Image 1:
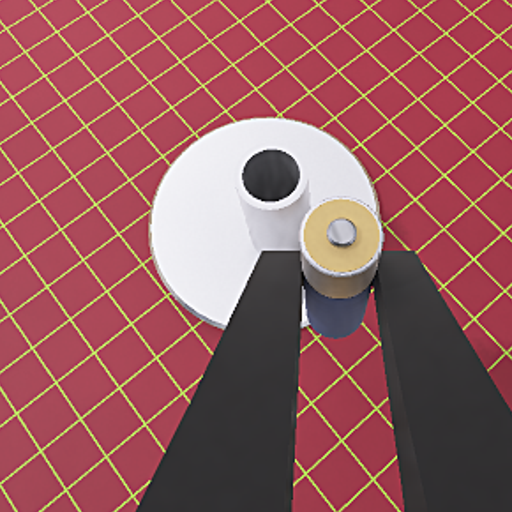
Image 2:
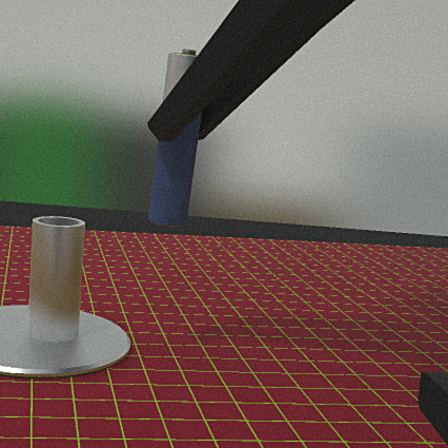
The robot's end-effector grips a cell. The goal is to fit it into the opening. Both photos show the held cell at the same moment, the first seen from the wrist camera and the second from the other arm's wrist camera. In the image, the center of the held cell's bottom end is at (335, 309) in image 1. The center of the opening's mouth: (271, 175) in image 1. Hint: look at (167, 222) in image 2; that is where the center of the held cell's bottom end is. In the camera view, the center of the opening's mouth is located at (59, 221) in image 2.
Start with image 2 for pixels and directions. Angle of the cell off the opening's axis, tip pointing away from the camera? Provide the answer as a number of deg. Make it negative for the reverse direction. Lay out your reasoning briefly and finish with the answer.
If it were straight, the cell would be seen about 79° from end-on
It's seen about 79° from end-on
Its upper end leans 79 - 79 = 0°
Answer: 0

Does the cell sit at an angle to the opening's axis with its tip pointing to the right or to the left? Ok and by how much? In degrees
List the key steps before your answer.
Tip at (167, 222)
30 mm back along its center line: (181, 110)
If it were straight, that would be at (177, 109)
The difference has a component of 4.1 px to the right
At about 3.81 px/mm, that's 4.1 / 3.81 = 1.1 mm
Its upper end leans asin(1.1 / 30) = 2° that way, so its tip points to the left
Answer: left, 2°

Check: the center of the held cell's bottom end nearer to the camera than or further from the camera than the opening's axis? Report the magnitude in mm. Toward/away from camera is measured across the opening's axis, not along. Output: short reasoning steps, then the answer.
Image 2: tip at (167, 222), opening at (59, 221)
Image 1: tip at (335, 309), opening at (271, 175)
Let g be the gap along the axis, d the offset away from image 2's camera, and s the offset to the right in image 2
s ≈ 29.9 mm
In image 2 it looks 1.4 mm out along the axis: 0.98 g + 0.19 d - 0.01 s = 1.4
In image 1 it looks 7.1 mm across the axis (right is positive): 0.92 d + 0.39 s = 7.1
Solving: g = 2.7 mm, d = -5.0 mm
Answer: nearer, 5.0 mm

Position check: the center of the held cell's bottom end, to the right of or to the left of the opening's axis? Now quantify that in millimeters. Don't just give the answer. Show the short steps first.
Tip at (167, 222), opening at (59, 221)
Gap along the axis ≈ 2.9 mm
Pushed straight in, it lands at (166, 232)
Its miss has a component of 108.1 px to the right
Scale that way ≈ 3.62 px/mm
Offset = 108.1 / 3.62 = 29.9 mm
Answer: right, 29.9 mm
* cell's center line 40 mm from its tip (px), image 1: (340, 244)
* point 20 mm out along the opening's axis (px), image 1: (262, 128)
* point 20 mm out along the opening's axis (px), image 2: (62, 149)
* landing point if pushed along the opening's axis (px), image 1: (335, 313)

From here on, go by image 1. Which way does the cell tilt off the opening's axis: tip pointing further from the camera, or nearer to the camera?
further

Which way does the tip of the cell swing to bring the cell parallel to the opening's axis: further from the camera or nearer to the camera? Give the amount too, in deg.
nearer, 2°

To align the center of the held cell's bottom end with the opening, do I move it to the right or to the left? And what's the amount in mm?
left, 9.3 mm
